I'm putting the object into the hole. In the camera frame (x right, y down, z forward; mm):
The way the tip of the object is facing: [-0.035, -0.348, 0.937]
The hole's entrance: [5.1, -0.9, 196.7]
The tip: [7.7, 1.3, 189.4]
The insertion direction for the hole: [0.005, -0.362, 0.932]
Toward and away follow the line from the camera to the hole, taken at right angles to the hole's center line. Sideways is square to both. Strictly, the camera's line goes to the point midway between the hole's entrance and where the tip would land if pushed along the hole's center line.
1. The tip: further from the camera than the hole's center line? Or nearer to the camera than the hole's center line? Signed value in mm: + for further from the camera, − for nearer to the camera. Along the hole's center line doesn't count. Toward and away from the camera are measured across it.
-0.3
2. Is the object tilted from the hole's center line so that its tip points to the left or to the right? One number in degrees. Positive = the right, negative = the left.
-2
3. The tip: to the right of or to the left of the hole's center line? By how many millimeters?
2.7 mm right
